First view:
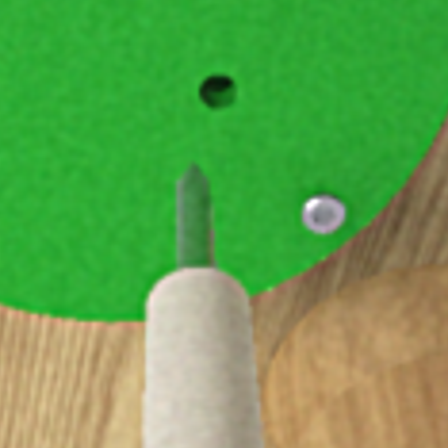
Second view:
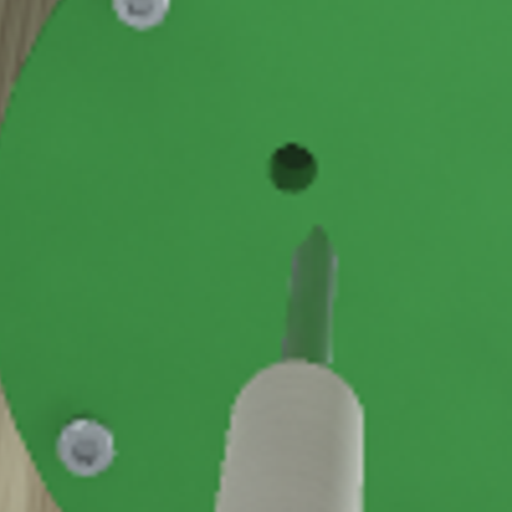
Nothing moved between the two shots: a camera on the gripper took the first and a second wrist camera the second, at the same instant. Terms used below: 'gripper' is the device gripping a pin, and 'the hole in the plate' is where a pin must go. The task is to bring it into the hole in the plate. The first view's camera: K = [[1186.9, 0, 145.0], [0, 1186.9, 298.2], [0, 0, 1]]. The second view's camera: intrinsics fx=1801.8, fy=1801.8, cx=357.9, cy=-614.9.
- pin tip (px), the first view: [192, 163]
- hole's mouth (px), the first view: [218, 91]
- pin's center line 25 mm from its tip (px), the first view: [196, 256]
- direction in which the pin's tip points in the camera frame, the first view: [0.02, -0.56, 0.83]
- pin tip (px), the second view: [318, 227]
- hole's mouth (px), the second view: [292, 168]
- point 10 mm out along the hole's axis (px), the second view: [287, 207]
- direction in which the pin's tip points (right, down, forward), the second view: [0.03, -0.01, 1.00]
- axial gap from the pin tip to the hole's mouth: 19.6 mm
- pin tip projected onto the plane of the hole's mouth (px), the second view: [326, 149]
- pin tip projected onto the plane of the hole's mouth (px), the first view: [190, 105]
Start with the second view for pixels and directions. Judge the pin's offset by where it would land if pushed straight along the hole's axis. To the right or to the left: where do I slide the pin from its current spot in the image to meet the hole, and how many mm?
To the left, 3.8 mm
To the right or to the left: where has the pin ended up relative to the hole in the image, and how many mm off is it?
To the right, 3.8 mm
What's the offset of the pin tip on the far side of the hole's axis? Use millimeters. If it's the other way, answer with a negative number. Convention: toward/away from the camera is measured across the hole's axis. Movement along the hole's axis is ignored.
-2.9
